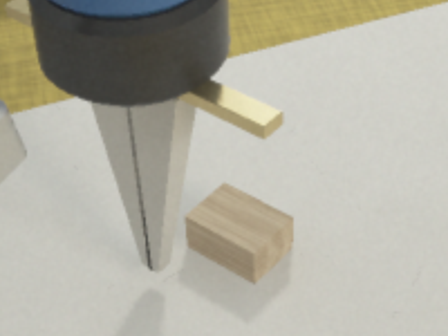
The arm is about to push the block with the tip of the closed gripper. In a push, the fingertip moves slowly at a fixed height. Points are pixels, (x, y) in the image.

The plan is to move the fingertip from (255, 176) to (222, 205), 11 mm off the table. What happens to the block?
It slides, and turns counterclockwise by about 20° (seen from above).
